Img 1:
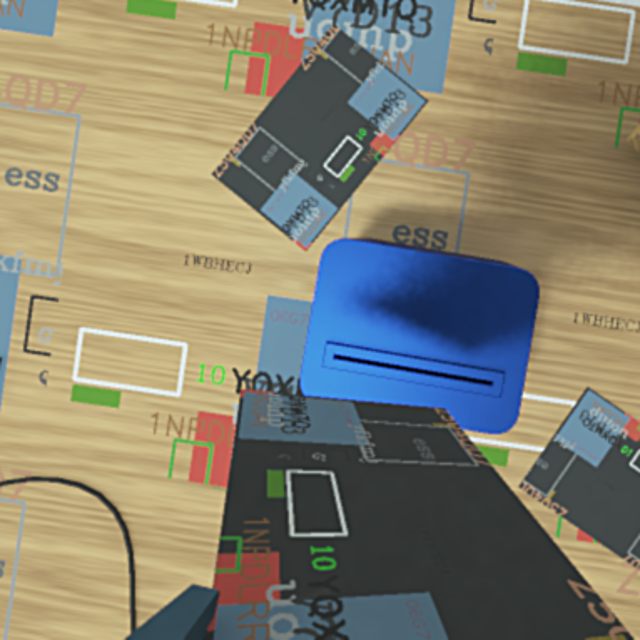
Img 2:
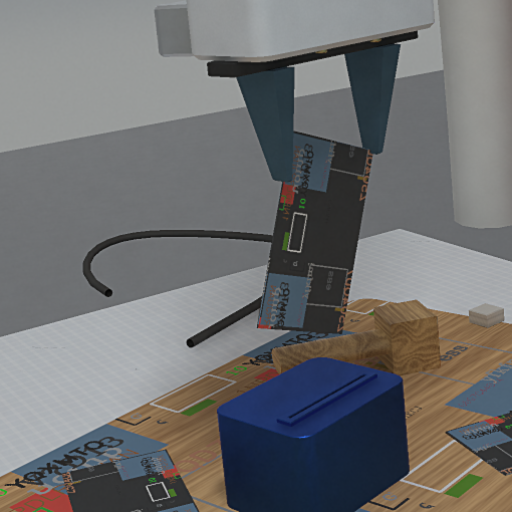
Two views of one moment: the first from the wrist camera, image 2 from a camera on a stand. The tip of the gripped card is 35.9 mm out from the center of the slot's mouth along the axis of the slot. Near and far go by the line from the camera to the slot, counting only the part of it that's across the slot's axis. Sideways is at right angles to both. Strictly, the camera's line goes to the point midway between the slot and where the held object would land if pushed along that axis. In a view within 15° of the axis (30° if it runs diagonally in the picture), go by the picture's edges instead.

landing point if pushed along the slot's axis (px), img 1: [371, 362]
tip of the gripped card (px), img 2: [300, 331]
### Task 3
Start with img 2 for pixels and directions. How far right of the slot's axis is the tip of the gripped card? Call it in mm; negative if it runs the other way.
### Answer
-9.8
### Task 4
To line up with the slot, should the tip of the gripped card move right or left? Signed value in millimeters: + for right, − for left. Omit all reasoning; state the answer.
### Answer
9.8
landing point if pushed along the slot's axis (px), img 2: [308, 406]
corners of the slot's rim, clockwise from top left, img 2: [289, 416], [363, 374], [365, 375], [291, 416]
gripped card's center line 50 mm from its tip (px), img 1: [402, 531]
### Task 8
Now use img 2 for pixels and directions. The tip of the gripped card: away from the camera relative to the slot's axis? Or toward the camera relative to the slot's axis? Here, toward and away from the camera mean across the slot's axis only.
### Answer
toward
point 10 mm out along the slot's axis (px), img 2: [326, 374]
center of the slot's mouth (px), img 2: [328, 395]
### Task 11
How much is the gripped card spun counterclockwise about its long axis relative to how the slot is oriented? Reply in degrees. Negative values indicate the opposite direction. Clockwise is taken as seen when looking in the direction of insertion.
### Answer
-4
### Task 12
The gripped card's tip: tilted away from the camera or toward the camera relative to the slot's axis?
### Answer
toward
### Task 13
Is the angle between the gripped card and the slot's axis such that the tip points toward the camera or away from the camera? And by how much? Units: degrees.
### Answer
toward, 15°
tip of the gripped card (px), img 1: [350, 400]
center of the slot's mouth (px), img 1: [413, 370]
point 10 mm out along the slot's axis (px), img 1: [411, 379]
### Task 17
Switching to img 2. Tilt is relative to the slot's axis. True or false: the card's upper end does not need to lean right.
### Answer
true
